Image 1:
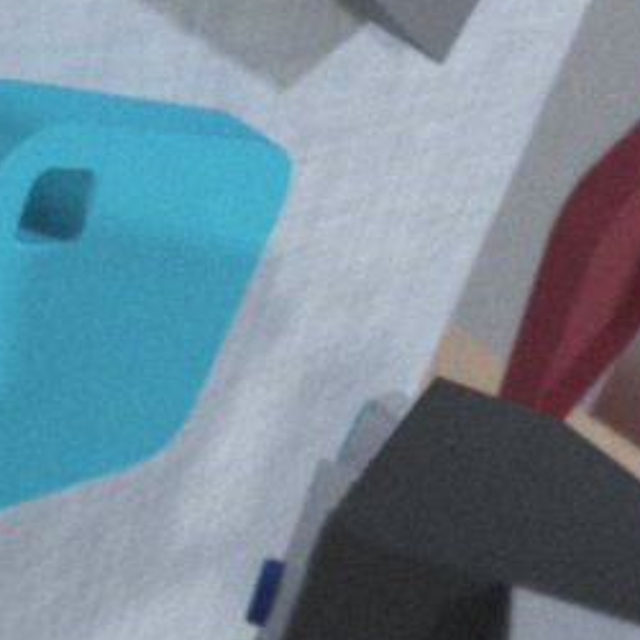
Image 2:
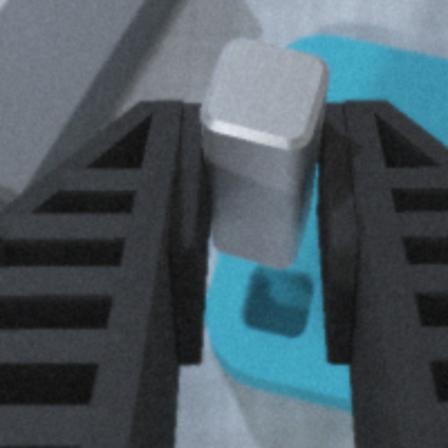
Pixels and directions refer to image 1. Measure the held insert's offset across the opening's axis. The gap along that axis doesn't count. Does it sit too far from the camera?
No.
